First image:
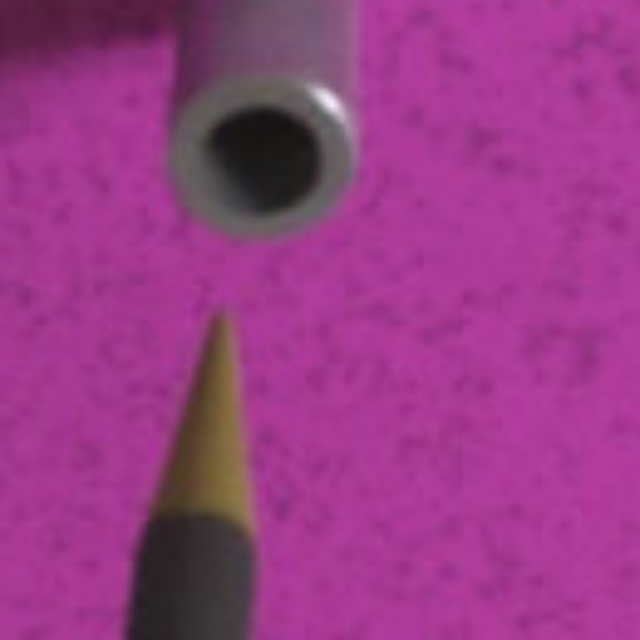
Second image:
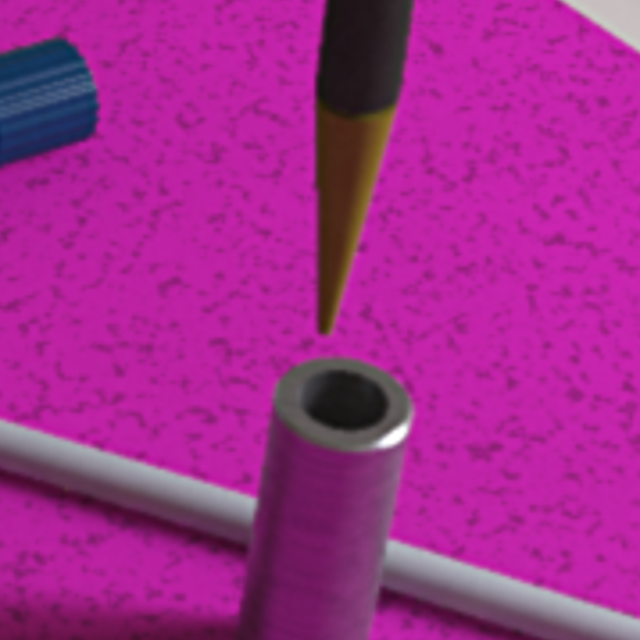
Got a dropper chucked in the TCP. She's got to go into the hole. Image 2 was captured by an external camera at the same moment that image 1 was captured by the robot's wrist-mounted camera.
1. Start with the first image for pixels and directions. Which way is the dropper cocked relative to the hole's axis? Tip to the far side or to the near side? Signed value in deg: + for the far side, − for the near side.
-0.2
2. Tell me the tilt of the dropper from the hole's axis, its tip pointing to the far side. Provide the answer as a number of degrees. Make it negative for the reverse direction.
-0.2
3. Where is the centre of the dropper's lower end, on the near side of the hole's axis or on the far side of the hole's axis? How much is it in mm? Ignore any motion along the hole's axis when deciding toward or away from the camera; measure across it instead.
far side, 5.6 mm
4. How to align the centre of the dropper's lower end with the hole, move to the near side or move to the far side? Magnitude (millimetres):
near side, 5.6 mm
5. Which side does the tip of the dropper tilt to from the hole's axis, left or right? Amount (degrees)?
right, 1.4 degrees
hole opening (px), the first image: (260, 161)
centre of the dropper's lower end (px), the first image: (221, 320)
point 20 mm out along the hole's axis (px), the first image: (253, 308)
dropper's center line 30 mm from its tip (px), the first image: (193, 575)
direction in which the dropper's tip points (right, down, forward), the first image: [0.17, -0.64, 0.75]
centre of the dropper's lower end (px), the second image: (324, 331)
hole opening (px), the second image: (343, 400)
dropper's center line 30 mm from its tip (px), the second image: (359, 73)
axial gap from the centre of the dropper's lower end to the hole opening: 12.6 mm
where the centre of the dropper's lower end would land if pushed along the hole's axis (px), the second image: (307, 430)
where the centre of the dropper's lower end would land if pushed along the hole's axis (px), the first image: (226, 229)
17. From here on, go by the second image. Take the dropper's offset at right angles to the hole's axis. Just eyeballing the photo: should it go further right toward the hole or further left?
It should go further right.
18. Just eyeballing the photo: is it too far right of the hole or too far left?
It's too far left.
